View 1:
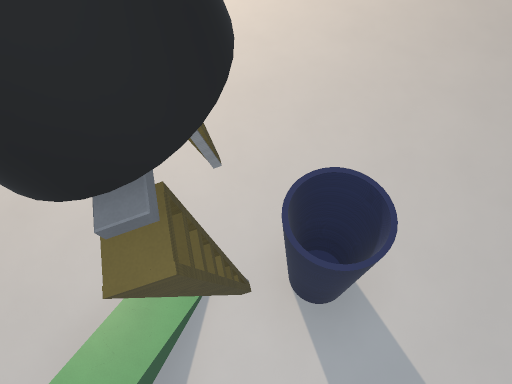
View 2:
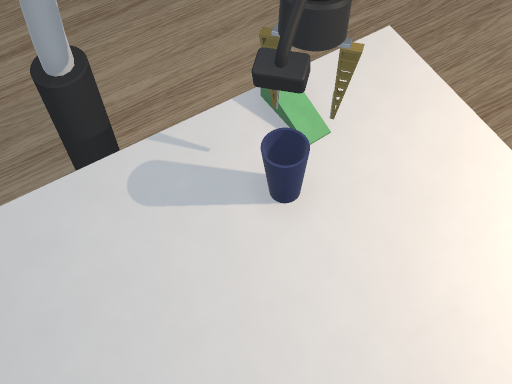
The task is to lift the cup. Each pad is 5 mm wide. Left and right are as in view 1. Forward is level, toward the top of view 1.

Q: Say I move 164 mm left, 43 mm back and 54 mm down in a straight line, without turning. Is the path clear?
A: Yes
